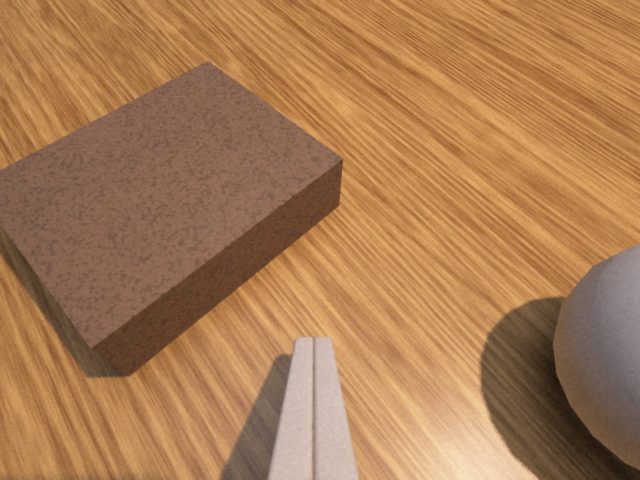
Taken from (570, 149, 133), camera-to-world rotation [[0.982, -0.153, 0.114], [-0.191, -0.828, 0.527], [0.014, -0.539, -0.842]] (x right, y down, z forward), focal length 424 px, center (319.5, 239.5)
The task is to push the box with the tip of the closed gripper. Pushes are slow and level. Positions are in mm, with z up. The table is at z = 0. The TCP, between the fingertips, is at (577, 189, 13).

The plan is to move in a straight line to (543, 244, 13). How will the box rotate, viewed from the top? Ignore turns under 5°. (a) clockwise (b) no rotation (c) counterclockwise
b

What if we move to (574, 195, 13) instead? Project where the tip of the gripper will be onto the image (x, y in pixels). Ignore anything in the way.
(298, 326)
